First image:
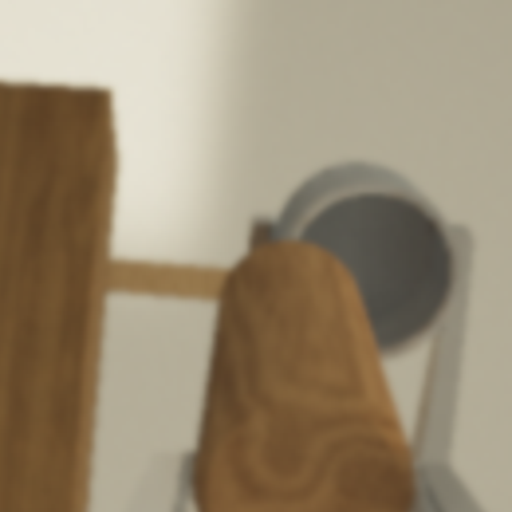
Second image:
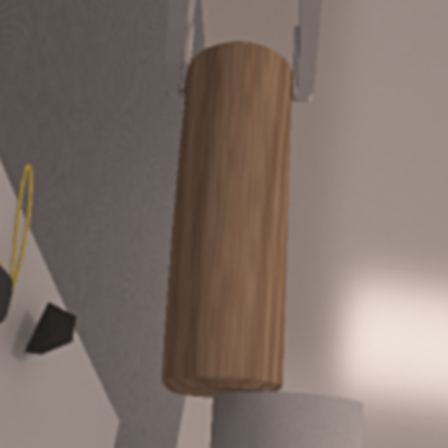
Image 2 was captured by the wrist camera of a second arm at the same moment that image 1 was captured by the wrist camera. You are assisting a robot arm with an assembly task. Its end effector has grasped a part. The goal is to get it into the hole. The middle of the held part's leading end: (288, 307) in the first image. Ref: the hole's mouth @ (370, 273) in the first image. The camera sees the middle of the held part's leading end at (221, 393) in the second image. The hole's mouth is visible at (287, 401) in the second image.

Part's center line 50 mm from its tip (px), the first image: (295, 384)
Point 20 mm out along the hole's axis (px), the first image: (381, 296)
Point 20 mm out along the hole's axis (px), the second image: (291, 324)
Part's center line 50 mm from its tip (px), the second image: (231, 200)
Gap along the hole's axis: 0.3 mm
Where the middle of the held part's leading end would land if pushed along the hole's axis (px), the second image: (221, 394)
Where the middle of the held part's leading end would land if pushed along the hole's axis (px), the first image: (288, 307)
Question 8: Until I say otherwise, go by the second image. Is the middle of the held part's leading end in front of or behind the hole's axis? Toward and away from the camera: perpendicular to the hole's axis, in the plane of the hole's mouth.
In front
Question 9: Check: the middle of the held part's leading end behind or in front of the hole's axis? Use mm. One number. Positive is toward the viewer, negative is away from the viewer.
8.1
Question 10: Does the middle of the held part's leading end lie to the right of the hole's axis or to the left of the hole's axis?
Left
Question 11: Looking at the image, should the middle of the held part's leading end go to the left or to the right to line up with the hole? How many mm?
Right, 16.3 mm
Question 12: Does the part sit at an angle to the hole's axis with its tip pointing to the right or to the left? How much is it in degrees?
Right, 0.5°
